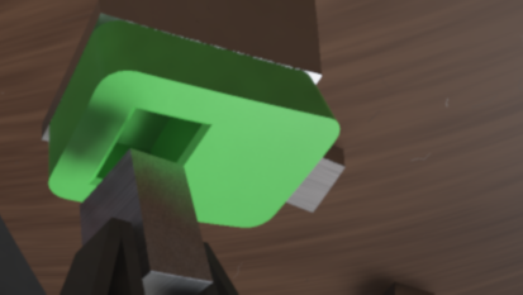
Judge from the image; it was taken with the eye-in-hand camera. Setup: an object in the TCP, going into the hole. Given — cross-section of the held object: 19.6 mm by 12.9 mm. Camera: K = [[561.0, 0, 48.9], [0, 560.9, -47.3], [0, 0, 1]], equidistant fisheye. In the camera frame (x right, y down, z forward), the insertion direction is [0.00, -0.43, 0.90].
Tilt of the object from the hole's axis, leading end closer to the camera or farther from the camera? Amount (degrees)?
closer, 1°
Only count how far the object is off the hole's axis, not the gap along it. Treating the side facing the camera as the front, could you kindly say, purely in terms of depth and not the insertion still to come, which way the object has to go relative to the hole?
Toward the back
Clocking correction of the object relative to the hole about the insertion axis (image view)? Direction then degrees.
CCW 9 deg
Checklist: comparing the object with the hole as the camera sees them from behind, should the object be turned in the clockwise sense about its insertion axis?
No
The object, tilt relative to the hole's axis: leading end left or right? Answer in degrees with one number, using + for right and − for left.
-1
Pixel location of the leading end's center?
[130, 185]
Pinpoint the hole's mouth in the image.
[148, 156]
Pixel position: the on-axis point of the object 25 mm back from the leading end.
[146, 290]
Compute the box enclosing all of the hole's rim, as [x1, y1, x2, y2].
[95, 112, 204, 193]
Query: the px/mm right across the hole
4.5
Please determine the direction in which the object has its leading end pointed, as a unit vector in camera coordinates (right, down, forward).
[-0.01, -0.45, 0.89]
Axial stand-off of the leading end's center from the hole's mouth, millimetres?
11.9 mm
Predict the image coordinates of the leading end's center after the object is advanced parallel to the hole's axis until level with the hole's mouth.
[124, 145]
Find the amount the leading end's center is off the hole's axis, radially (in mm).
6.8 mm
